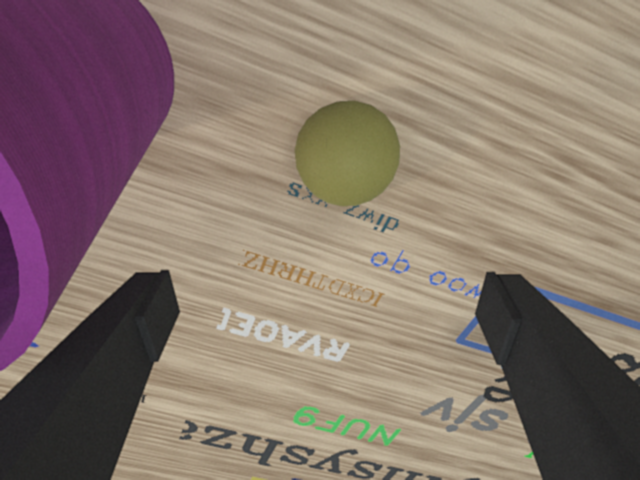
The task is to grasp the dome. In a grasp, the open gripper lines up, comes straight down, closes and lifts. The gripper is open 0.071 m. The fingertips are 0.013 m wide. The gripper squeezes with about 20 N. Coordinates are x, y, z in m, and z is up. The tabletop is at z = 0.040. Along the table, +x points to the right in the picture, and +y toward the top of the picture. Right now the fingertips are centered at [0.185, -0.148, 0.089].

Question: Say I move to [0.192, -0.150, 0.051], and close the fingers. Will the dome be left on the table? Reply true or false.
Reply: true

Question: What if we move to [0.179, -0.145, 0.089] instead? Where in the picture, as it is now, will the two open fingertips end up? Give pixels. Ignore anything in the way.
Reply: [145, 279] and [454, 281]

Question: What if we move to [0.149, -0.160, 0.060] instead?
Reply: [98, 257] and [325, 258]
